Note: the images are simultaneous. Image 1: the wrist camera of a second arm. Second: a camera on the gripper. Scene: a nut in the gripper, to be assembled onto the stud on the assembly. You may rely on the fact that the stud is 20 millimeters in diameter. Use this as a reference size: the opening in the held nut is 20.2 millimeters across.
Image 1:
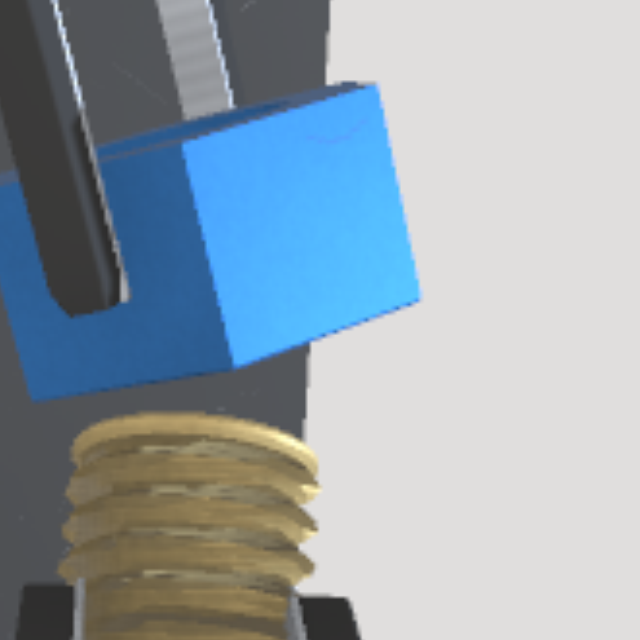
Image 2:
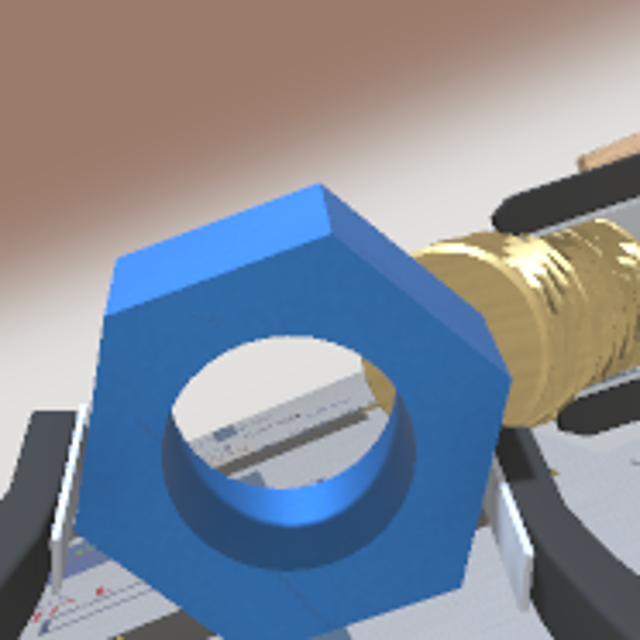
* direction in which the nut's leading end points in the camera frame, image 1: [0.25, 0.92, 0.31]
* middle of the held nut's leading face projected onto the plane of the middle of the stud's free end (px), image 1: (206,487)
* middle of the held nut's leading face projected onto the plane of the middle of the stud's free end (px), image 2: (354,361)
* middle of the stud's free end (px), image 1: (195,450)
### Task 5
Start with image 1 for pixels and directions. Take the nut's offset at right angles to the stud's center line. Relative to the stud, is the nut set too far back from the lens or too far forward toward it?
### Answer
Too far back from the lens, 10.0 mm.
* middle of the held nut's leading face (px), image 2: (281,384)
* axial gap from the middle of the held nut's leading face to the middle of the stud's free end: 13.2 mm
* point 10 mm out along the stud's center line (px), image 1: (205,328)
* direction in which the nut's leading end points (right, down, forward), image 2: [0.00, -0.39, 0.92]
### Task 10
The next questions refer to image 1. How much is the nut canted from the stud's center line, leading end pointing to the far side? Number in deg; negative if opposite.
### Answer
29.7
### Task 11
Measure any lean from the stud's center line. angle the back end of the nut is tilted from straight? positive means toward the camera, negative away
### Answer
+29.7°
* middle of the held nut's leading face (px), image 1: (217,337)
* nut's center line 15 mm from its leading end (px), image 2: (287,447)
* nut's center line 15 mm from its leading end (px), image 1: (175,158)
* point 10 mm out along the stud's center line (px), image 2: (397,366)
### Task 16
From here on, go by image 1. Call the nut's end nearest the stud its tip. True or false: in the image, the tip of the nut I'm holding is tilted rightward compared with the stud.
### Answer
True
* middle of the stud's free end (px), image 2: (448,349)
